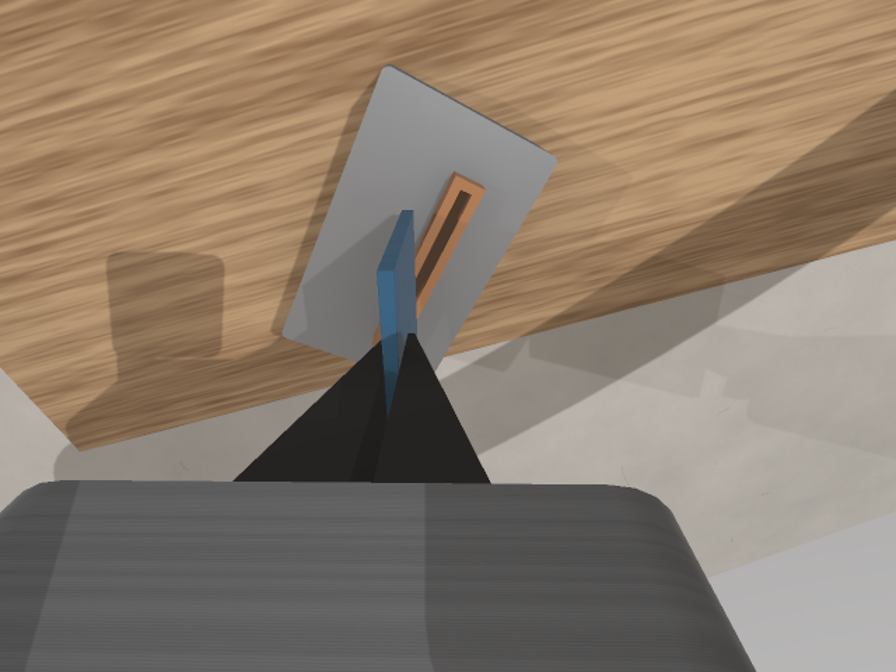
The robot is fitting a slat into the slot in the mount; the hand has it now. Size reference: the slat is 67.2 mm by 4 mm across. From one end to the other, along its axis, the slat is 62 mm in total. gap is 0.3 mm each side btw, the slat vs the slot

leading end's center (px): [411, 298]
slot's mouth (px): [424, 273]
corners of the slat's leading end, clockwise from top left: [401, 209], [413, 209], [418, 373], [409, 373]
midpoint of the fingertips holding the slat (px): [402, 347]
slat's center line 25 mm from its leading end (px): [405, 328]
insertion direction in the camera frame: [-0.09, -0.51, 0.86]
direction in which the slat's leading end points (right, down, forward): [0.02, -0.44, 0.90]
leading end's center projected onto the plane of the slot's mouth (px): [410, 294]
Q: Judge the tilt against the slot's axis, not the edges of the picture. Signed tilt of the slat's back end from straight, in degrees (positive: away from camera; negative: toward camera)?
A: -5°
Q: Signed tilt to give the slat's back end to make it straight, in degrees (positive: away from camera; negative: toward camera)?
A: +5°
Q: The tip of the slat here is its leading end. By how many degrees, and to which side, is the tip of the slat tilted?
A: 6° to the right
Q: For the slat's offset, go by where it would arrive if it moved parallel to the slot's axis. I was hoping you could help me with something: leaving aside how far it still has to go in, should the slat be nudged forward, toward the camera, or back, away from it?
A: forward
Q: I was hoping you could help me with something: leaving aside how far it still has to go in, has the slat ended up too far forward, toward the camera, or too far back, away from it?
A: back
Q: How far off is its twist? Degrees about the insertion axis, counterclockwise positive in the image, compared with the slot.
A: +27
